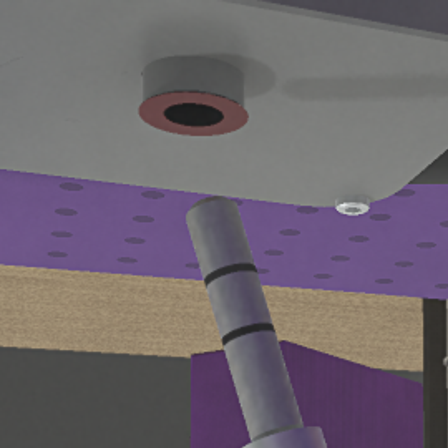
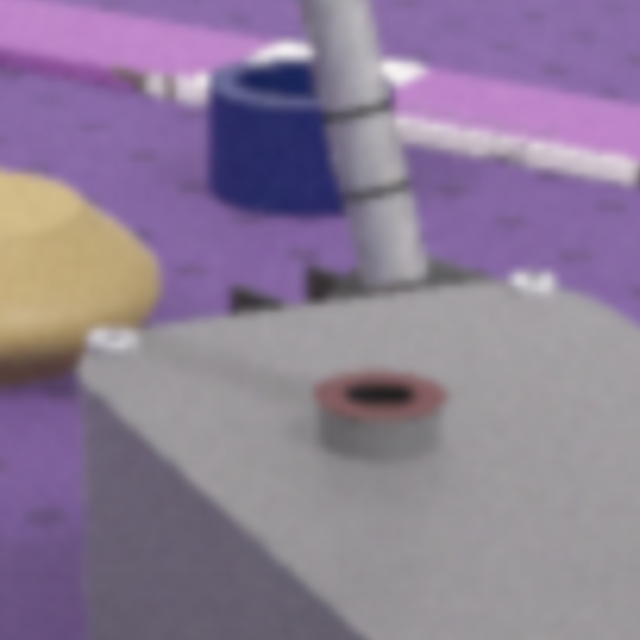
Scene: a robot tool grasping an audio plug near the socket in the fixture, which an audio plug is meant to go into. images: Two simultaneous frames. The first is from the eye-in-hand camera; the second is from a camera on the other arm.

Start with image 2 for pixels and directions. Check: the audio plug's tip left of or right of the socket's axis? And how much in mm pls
right, 1 mm

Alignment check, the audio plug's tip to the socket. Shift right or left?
left

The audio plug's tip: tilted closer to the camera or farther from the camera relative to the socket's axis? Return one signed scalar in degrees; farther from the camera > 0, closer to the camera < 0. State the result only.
-10.2

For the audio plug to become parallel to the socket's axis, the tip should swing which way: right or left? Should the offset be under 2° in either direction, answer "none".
left

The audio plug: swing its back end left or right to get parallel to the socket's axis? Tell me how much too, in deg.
right, 13.3°

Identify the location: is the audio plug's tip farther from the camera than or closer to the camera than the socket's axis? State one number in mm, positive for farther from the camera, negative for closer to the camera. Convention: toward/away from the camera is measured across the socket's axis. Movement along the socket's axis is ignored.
4

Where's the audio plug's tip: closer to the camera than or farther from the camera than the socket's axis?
farther
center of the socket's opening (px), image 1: (193, 114)
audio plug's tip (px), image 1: (209, 204)
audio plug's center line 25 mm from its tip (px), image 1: (267, 400)
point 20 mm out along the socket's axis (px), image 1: (192, 281)
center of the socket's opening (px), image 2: (380, 394)
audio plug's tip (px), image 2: (397, 287)
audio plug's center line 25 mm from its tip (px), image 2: (338, 23)
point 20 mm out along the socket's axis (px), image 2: (382, 192)
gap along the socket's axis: 10 mm
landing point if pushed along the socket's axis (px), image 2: (396, 381)
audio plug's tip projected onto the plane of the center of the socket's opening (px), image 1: (209, 127)
